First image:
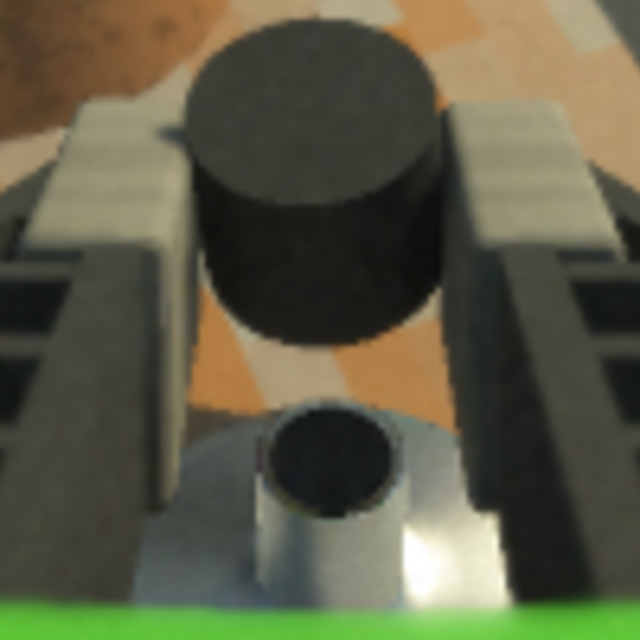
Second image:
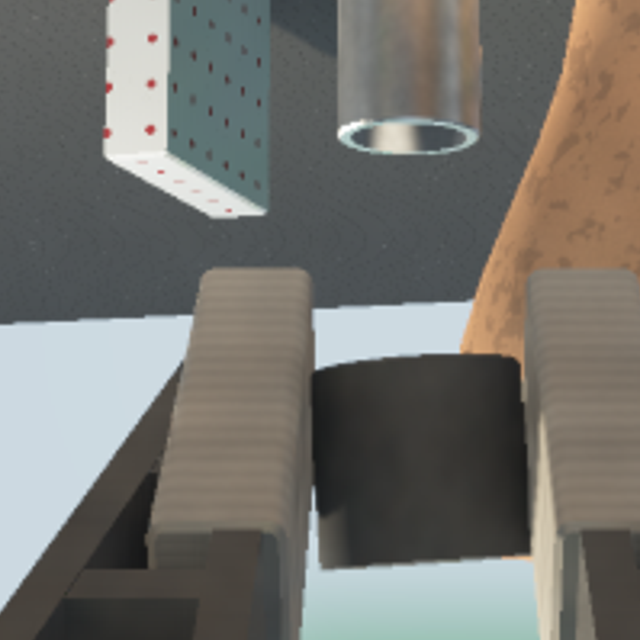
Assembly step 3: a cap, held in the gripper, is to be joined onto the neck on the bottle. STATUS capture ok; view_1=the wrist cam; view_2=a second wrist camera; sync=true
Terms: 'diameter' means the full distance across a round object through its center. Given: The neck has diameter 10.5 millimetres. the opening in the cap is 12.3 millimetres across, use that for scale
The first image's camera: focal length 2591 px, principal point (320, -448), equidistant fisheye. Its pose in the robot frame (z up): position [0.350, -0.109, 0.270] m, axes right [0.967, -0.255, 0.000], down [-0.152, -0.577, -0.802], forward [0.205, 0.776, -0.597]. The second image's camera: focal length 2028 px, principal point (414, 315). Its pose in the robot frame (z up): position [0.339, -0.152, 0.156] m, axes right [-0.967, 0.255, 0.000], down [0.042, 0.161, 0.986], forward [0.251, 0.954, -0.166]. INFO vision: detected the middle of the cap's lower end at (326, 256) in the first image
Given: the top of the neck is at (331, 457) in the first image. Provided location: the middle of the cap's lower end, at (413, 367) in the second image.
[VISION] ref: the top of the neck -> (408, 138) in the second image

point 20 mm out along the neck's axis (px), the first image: (332, 285)
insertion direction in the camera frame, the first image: [0.00, 0.80, 0.60]
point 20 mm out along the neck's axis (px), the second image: (408, 410)
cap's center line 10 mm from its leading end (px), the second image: (423, 501)
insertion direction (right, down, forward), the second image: [0.00, -0.99, 0.17]
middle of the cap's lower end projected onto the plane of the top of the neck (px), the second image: (413, 155)
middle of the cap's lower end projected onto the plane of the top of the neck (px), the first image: (326, 395)
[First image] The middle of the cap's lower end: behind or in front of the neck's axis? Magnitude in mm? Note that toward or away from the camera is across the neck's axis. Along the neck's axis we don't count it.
behind, 5.3 mm
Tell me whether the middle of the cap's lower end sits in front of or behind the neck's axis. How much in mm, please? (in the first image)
behind, 5.3 mm
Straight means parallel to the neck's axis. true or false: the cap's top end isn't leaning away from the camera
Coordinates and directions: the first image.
false
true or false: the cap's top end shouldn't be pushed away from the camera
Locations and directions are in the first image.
true
